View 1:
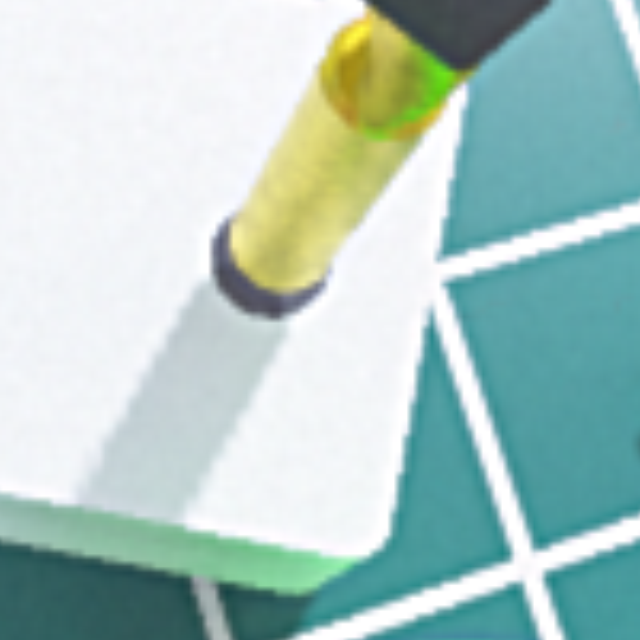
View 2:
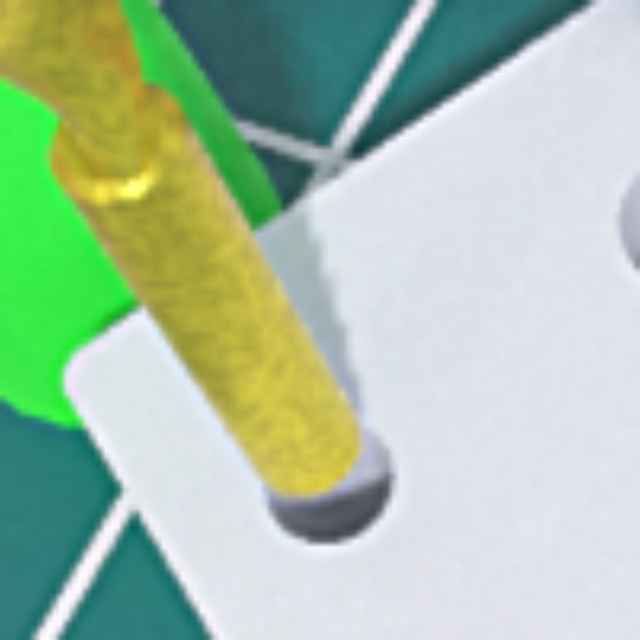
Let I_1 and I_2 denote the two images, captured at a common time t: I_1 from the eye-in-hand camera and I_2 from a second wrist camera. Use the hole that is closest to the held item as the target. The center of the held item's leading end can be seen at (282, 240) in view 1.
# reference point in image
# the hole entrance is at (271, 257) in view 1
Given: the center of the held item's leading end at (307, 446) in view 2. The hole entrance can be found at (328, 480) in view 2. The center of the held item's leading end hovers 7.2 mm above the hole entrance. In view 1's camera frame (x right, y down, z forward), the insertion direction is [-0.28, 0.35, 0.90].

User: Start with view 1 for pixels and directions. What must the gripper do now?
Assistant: It's lined up and straight, so push it straight in.
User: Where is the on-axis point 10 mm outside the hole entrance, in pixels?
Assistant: (287, 233)
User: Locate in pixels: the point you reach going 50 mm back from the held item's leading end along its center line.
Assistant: (380, 86)
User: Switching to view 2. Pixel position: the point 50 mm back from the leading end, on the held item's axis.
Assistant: (129, 161)
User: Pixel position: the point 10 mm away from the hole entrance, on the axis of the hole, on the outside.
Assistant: (299, 433)
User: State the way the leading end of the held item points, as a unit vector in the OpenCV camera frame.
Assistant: [0.38, 0.61, 0.70]
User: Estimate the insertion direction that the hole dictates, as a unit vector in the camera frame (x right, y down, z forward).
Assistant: [0.37, 0.61, 0.70]
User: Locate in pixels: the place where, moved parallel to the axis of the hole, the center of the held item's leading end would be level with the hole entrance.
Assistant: (328, 480)
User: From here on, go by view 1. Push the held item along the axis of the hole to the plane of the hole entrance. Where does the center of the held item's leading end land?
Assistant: (271, 257)
